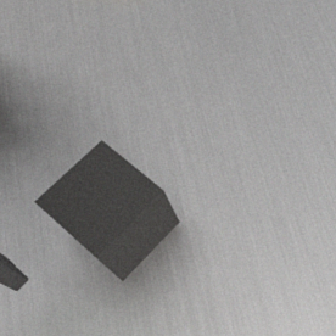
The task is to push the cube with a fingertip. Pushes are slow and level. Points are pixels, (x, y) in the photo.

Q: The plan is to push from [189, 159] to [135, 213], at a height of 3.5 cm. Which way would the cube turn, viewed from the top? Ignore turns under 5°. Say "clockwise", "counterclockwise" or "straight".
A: clockwise
